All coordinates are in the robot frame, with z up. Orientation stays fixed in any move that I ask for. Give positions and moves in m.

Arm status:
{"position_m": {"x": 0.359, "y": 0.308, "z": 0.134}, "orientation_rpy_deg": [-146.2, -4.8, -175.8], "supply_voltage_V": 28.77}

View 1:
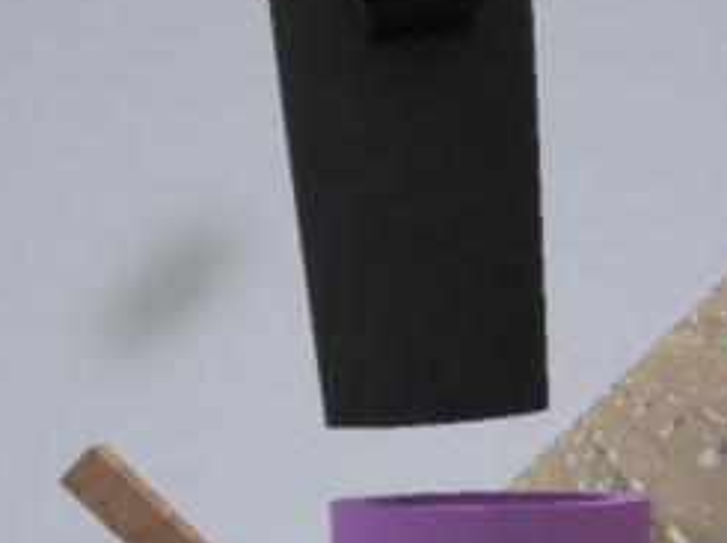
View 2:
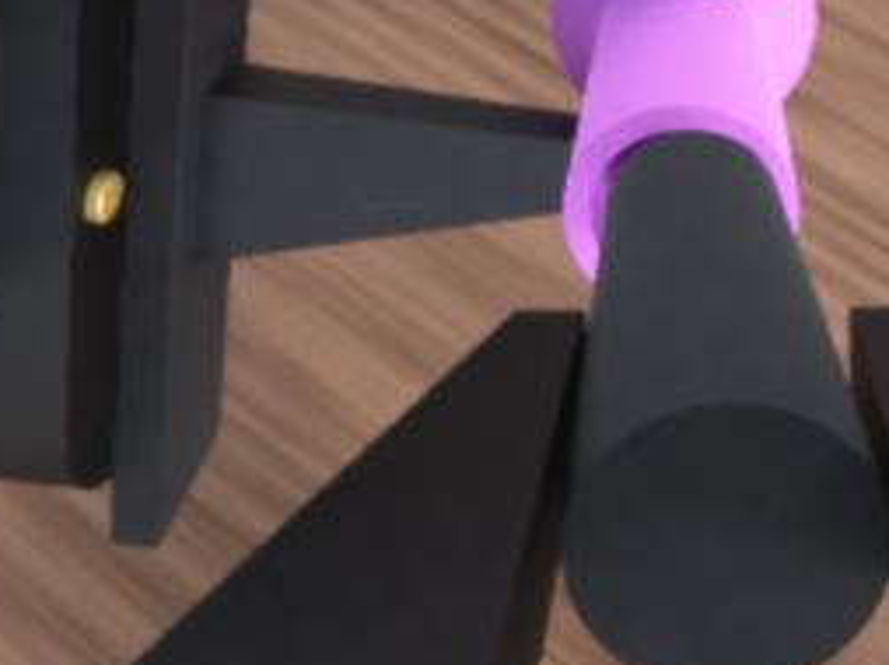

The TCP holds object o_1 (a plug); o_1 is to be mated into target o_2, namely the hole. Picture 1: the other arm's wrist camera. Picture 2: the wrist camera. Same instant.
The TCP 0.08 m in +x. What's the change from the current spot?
{"x": 0.080, "y": 0.000, "z": 0.000}
